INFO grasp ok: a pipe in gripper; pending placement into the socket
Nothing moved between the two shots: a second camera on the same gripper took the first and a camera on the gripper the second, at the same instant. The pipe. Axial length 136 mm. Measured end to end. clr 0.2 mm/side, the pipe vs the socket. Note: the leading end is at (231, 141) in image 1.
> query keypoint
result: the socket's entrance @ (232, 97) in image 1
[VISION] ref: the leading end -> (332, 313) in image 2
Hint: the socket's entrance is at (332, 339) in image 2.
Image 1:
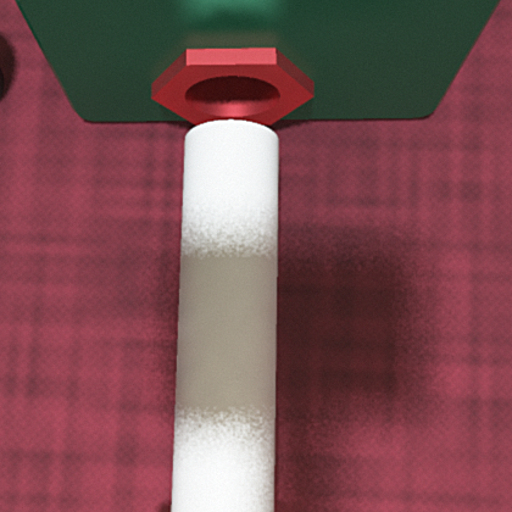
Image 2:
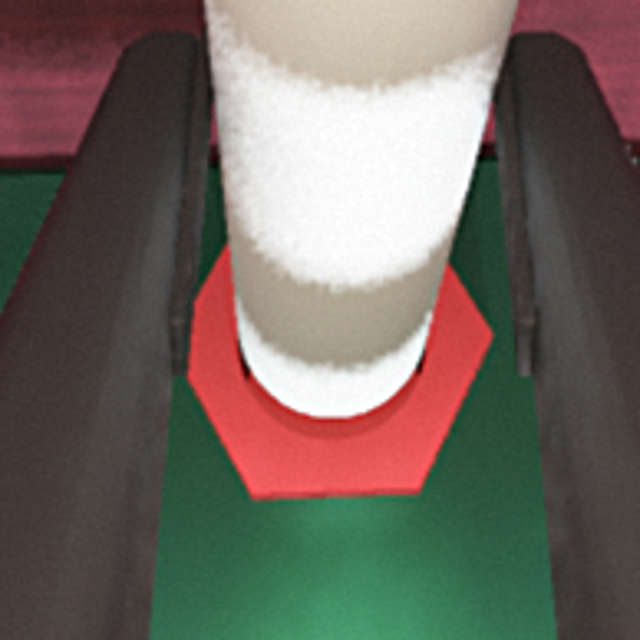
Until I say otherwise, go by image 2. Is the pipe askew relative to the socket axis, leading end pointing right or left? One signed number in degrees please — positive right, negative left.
-1
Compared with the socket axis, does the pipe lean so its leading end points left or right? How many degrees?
left, 1°
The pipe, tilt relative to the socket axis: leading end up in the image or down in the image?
up
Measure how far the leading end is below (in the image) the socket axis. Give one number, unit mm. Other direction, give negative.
-0.1
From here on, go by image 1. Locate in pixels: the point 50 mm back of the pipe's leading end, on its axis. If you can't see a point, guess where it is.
(225, 383)
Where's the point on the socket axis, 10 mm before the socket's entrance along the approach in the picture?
(232, 143)
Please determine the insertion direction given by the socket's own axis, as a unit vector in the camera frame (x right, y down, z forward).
[0.00, -0.99, 0.13]
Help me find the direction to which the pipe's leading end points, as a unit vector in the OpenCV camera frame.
[0.03, -0.98, 0.19]
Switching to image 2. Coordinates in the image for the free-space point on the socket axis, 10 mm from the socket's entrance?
(331, 313)
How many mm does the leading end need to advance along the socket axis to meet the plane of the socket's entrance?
9.5 mm
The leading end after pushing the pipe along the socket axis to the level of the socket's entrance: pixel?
(333, 338)
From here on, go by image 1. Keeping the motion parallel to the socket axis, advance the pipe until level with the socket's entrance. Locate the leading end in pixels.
(231, 97)
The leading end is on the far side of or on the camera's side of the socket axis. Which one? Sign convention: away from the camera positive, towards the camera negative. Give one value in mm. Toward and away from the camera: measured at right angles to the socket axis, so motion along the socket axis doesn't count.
0.1
